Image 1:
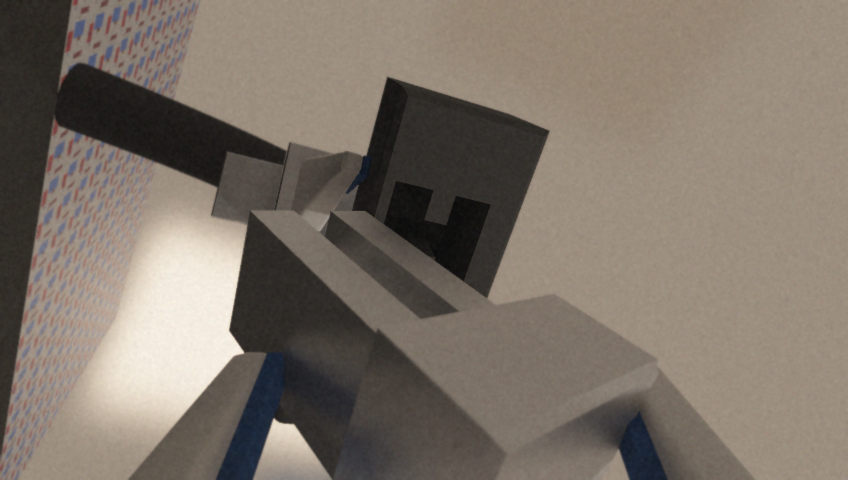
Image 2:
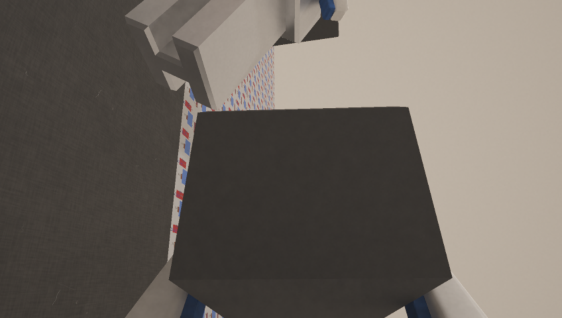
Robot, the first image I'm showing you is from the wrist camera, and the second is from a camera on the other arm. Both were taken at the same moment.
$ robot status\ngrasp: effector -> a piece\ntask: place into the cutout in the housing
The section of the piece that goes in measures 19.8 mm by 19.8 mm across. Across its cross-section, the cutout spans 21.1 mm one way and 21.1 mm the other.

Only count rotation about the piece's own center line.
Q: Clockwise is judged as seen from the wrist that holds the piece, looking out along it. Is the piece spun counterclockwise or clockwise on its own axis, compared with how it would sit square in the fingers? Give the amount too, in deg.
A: 22° clockwise

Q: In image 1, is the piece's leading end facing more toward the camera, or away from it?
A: away
